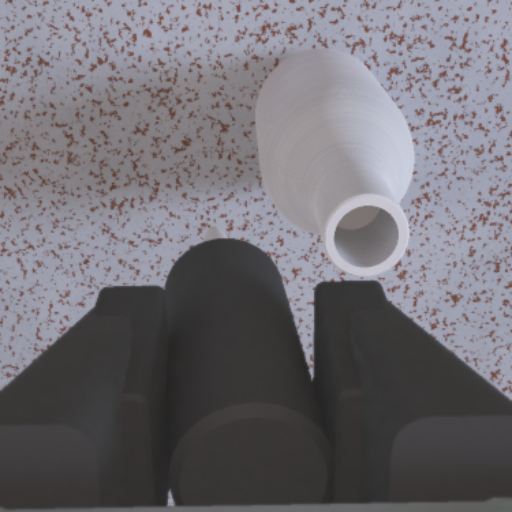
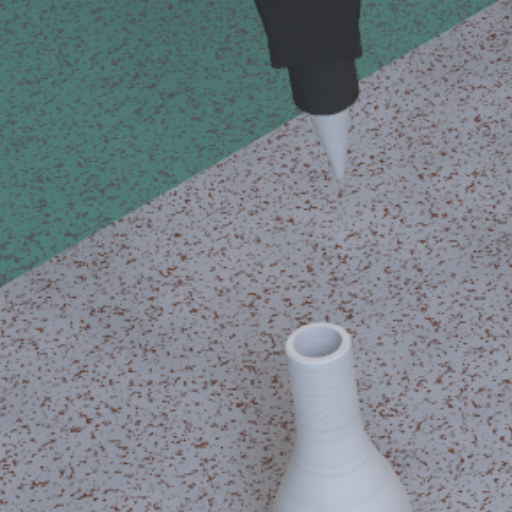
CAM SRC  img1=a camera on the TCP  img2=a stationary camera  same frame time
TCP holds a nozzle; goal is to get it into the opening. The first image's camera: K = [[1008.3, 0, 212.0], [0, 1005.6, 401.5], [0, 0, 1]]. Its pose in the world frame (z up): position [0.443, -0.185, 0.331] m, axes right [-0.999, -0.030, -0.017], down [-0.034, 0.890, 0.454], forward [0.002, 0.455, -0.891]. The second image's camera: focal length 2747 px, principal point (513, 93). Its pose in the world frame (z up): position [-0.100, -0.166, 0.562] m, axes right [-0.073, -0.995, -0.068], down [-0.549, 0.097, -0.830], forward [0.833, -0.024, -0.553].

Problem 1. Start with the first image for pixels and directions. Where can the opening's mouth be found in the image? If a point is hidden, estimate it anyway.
(366, 237)

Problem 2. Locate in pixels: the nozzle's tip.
(214, 233)

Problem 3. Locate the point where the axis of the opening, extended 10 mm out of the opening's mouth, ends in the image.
(373, 254)

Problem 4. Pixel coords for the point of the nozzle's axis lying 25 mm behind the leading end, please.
(224, 296)

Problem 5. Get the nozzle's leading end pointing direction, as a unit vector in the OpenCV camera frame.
[-0.05, -0.48, 0.88]

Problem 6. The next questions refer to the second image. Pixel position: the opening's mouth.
(317, 342)

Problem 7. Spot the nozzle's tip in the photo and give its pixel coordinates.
(339, 174)

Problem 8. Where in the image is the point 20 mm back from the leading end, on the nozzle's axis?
(328, 109)

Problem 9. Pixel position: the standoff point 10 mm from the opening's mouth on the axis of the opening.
(313, 309)

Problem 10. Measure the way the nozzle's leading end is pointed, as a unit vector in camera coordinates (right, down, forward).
[0.09, 0.79, 0.61]

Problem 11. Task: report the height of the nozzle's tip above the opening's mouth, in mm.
29 mm

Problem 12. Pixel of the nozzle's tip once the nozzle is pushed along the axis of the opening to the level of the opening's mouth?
(351, 268)

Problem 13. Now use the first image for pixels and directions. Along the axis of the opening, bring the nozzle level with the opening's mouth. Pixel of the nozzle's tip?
(216, 184)

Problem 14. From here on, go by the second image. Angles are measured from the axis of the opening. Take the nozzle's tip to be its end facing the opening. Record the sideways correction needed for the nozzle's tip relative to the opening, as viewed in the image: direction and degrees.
Left, 2°

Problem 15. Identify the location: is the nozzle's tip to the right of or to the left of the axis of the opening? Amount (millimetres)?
Right, 10 mm

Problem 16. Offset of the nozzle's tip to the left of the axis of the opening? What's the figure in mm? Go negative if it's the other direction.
-10

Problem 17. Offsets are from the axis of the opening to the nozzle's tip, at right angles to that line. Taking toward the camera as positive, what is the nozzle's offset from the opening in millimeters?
-27 mm

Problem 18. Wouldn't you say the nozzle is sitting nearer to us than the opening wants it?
No

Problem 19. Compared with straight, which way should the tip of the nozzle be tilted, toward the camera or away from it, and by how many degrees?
Toward the camera, 4°

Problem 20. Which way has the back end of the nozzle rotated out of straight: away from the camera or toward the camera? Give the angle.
Toward the camera, 4°

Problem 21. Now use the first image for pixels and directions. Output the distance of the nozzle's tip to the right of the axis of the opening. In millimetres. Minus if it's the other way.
-25

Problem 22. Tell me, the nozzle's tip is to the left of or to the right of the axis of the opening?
Left
